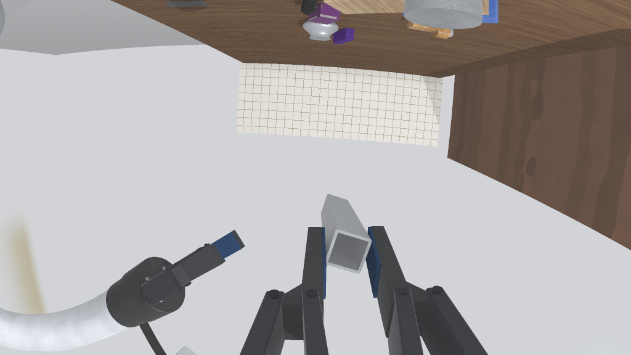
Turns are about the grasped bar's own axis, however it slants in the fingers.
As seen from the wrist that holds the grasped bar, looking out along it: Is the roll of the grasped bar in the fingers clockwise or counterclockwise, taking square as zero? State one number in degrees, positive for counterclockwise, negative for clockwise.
-18
